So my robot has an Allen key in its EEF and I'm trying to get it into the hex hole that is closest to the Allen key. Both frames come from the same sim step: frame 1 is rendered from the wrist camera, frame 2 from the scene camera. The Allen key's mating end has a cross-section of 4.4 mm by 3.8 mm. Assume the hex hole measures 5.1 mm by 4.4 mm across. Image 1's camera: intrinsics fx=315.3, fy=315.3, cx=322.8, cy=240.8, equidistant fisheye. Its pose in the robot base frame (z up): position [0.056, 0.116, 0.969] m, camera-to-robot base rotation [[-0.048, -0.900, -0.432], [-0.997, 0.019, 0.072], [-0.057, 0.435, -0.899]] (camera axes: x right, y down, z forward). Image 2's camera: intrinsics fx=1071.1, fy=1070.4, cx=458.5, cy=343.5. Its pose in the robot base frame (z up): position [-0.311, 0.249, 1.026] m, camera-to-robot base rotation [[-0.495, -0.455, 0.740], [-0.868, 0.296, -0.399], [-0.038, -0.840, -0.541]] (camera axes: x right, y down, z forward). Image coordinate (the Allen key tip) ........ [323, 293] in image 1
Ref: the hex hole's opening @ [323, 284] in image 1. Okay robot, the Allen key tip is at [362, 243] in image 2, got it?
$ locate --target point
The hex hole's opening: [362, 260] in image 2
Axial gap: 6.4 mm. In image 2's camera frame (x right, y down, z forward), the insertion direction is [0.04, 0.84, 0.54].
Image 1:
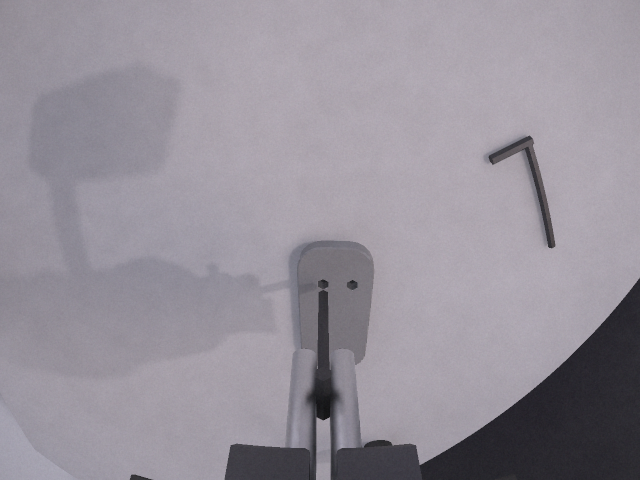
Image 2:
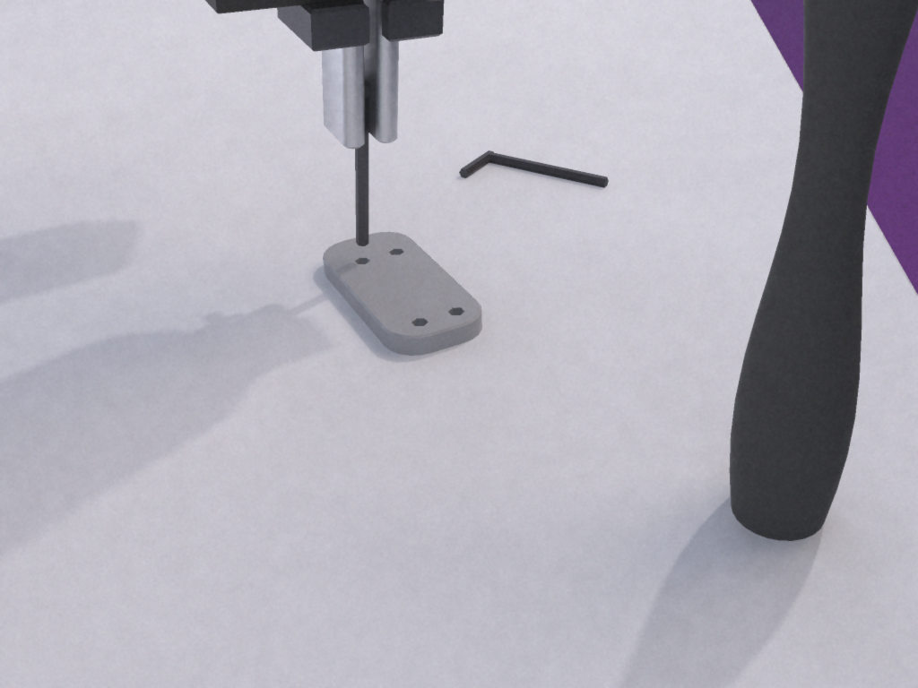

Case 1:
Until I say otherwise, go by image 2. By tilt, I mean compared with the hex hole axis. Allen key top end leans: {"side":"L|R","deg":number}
{"side":"R","deg":5}
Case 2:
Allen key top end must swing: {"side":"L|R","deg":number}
{"side":"L","deg":5}
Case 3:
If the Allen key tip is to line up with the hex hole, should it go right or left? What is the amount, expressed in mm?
Left, 0.6 mm
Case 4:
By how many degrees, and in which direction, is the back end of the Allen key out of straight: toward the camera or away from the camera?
3°, toward the camera
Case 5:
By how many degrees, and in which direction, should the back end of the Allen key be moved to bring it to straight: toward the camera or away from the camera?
3°, away from the camera
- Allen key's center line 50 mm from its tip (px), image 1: [323, 400]
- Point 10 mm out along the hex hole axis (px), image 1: [321, 298]
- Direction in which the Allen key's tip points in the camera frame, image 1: [0.00, -0.50, 0.87]
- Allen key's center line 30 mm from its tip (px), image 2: [362, 160]
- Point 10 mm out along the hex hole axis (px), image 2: [359, 233]
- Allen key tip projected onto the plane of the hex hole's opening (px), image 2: [364, 260]
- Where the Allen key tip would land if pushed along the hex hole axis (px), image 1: [324, 285]
